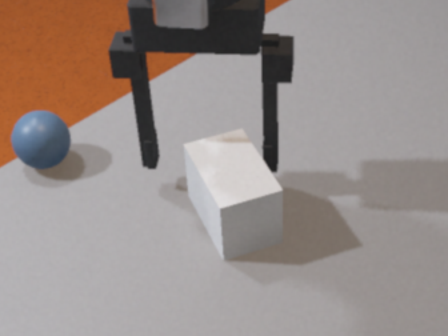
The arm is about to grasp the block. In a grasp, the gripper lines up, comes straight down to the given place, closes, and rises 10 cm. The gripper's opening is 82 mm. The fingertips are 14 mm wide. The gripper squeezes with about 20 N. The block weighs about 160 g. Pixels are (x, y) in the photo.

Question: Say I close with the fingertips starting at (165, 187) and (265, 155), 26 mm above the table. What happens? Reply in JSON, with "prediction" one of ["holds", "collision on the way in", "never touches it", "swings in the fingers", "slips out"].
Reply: {"prediction": "holds"}
